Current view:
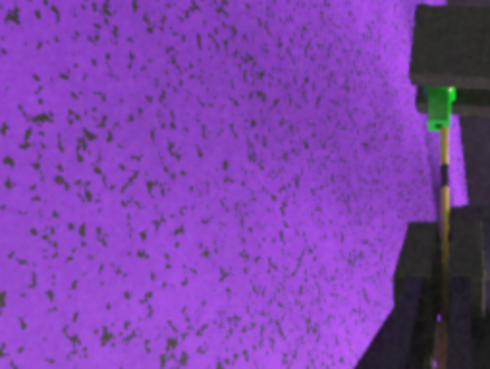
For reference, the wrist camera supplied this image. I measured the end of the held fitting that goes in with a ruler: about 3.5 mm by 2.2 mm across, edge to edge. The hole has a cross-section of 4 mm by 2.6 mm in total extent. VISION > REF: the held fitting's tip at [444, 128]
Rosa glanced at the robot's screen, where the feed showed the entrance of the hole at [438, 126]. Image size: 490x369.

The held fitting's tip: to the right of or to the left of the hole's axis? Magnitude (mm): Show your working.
Tip at [444, 128], hole at [438, 126]
Gap along the axis ≈ 5.0 mm
Pushed straight in, it lands at [444, 111]
Its miss has a component of 5.3 px to the right
Scale that way ≈ 3.68 px/mm
Offset = 5.3 / 3.68 = 1.4 mm
=> Right, 1.4 mm
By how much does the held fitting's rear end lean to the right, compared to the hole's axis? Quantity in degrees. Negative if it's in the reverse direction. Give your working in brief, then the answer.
Tip at [444, 128]
50 mm back along its center line: [445, 328]
If it were straight, that would be at [442, 327]
The difference has a component of 3.7 px to the right
At about 4.26 px/mm, that's 3.7 / 4.26 = 0.9 mm
Its rear end leans asin(0.9 / 50) = 1° that way, so its tip points to the left
=> 1
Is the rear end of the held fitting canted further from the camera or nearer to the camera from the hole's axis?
Further
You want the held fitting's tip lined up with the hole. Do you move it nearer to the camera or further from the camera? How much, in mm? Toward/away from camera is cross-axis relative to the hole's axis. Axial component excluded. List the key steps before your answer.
Tip at [444, 128], hole at [438, 126]
Gap along the axis ≈ 5.0 mm
Pushed straight in, it lands at [444, 111]
Its miss has a component of 14.8 px nearer to the camera
Scale that way ≈ 1.52 px/mm
Offset = 14.8 / 1.52 = 9.7 mm
=> Further, 9.7 mm
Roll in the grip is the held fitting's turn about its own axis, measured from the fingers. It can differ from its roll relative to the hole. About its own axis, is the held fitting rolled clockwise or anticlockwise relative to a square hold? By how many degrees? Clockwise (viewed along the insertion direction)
Hard to tell from this view: somewhere between 54° clockwise and 13° anticlockwise. I'd look again from closer, or from another side.
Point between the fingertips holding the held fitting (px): [446, 262]
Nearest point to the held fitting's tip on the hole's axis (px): [438, 142]
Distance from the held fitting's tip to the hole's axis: 9.8 mm
